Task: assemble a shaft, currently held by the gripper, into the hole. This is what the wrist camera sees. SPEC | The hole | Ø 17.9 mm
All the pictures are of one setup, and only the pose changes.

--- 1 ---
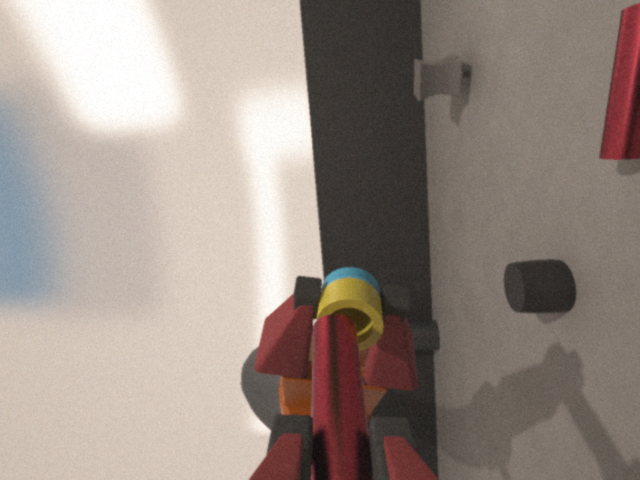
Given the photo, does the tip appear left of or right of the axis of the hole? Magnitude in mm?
5.6 mm left

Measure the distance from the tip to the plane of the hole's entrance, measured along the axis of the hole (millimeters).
1.7

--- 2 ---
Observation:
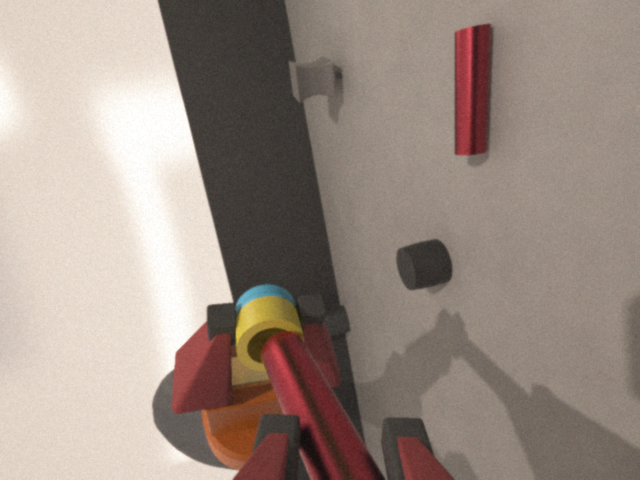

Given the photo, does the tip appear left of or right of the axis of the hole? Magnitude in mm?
3.7 mm right

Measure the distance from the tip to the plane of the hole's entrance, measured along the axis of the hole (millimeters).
1.8

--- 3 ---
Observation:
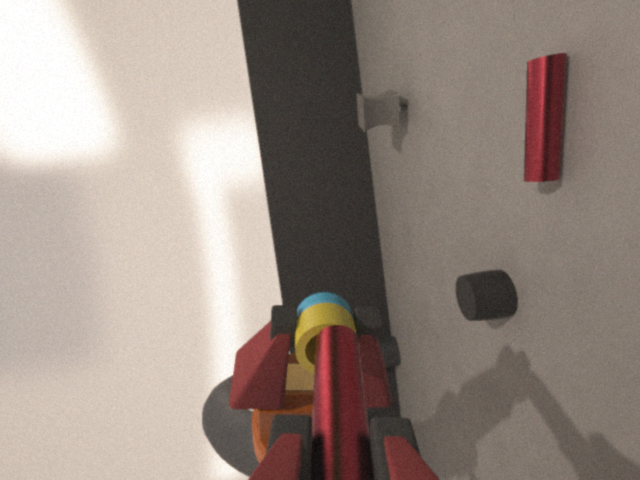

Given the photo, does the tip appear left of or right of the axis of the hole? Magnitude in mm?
4.1 mm right

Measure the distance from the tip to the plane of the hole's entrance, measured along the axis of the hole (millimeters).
1.6

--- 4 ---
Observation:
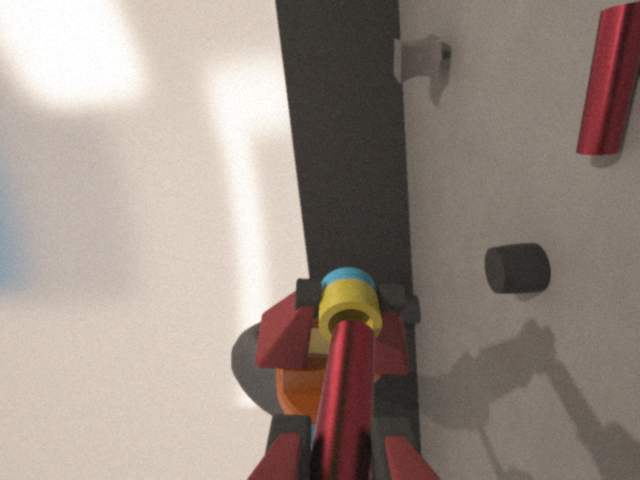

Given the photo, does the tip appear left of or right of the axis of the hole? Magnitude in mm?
0.9 mm right

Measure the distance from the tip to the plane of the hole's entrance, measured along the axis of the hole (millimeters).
7.2

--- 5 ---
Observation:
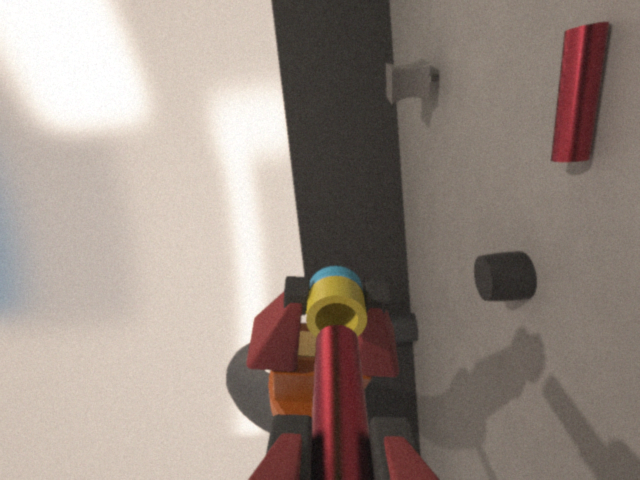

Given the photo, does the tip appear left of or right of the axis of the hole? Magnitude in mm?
0.0 mm

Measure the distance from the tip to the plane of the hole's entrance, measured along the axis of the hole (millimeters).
12.2

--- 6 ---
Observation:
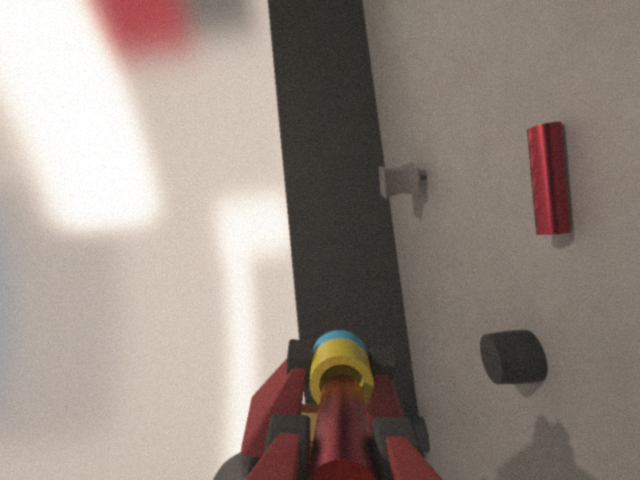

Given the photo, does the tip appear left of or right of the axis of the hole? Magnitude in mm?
0.2 mm left

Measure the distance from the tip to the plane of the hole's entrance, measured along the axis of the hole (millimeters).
3.7
